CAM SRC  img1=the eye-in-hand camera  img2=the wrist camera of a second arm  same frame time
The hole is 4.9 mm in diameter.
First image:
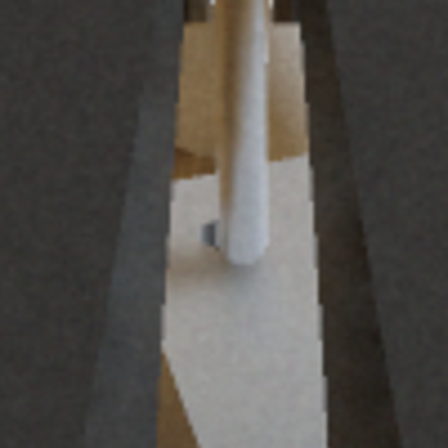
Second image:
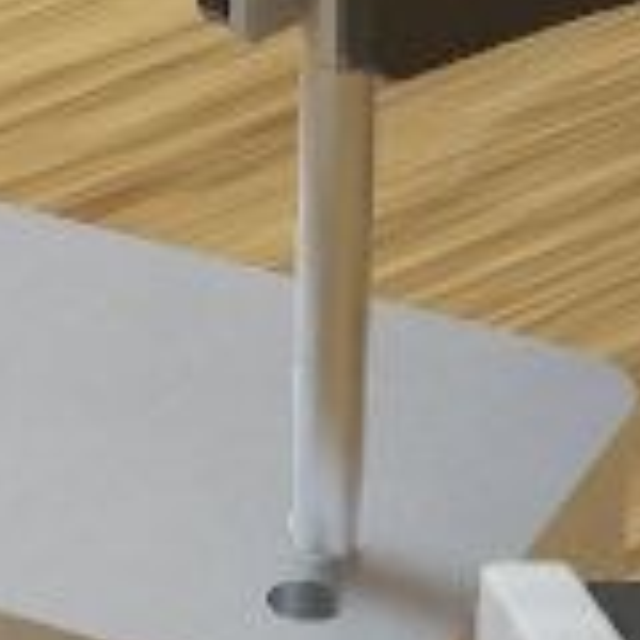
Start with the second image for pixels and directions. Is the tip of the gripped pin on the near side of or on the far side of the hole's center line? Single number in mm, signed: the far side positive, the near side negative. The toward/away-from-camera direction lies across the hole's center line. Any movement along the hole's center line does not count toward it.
5

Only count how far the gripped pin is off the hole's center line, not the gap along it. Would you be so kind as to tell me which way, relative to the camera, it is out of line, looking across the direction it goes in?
Away from the camera

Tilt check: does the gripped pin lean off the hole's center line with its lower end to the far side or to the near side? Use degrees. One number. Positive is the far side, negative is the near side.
-2

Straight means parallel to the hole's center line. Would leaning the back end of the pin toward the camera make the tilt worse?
No
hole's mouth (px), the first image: [223, 233]
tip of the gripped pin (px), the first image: [241, 260]
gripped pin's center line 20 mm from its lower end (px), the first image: [241, 100]
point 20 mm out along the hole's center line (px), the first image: [212, 74]
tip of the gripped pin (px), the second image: [328, 559]
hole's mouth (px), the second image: [305, 601]
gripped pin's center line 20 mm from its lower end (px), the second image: [334, 273]
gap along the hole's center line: 0 mm
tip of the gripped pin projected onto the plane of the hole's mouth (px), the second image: [328, 561]
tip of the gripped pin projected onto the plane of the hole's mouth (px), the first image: [241, 261]

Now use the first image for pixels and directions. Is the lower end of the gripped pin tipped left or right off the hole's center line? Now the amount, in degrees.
3 degrees left

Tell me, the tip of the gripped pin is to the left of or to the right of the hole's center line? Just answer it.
right
